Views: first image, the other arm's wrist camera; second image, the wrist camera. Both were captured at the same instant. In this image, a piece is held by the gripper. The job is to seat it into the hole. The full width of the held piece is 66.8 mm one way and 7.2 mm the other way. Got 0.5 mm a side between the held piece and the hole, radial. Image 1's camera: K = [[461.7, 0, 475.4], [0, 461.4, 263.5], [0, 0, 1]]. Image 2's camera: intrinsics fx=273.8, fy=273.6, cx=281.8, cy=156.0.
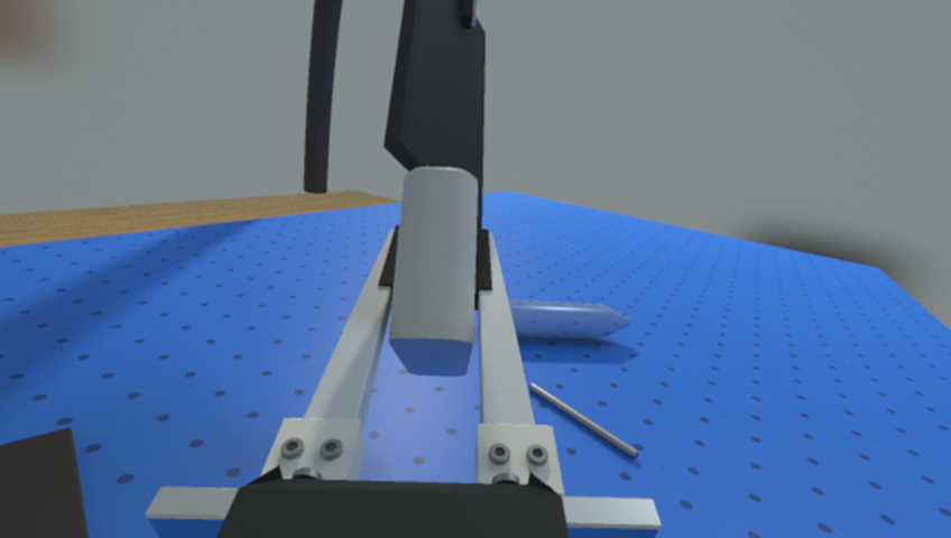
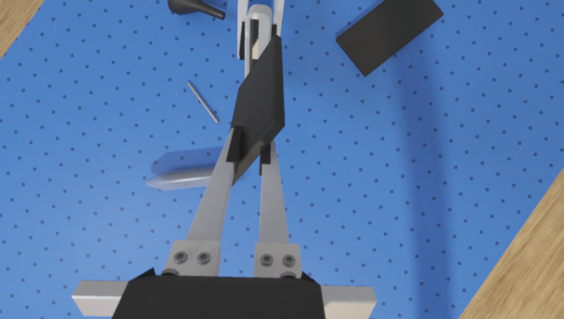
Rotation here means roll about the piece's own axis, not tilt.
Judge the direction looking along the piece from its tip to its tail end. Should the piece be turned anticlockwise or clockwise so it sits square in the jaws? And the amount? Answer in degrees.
Clockwise, 30°

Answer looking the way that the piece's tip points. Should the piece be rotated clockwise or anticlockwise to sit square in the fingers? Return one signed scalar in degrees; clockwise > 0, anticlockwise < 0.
-30

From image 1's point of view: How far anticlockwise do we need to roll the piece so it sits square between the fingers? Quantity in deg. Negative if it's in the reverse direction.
-30

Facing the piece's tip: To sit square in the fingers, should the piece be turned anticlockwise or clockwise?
Clockwise
